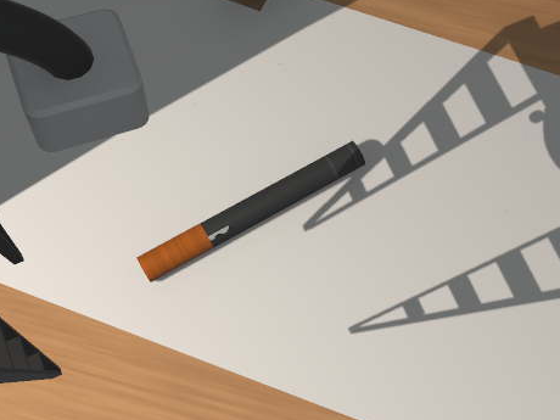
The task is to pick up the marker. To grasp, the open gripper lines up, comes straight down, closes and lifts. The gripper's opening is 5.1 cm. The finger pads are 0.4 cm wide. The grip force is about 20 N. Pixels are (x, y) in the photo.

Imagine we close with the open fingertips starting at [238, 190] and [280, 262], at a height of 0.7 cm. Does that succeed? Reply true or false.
true
